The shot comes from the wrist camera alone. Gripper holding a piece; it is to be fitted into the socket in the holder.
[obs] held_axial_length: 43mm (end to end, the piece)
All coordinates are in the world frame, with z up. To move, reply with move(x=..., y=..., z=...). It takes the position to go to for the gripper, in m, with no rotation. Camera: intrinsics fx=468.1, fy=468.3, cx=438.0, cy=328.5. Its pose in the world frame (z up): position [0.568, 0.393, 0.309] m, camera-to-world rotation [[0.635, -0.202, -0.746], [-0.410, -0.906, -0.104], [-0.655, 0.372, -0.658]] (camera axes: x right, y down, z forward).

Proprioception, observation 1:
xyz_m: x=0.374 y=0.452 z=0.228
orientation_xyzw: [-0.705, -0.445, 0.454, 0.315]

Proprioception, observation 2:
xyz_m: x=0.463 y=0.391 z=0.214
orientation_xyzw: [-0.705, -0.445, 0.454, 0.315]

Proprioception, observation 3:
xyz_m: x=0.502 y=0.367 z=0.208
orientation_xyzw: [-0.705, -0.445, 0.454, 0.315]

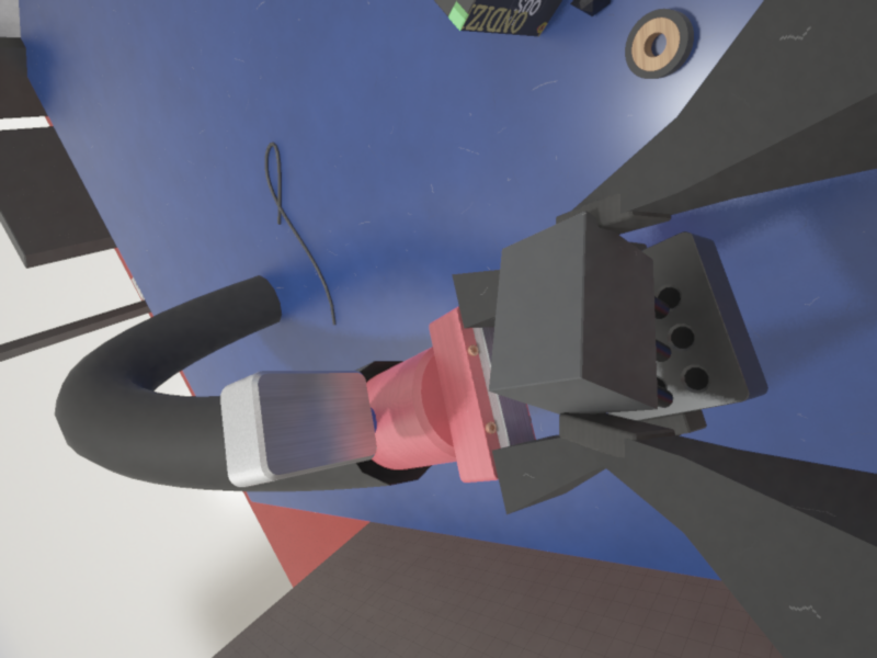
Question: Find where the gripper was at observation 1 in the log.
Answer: x=0.374 y=0.452 z=0.228
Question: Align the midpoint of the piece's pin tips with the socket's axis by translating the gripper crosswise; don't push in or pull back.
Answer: move(x=0.501, y=0.370, z=0.207)
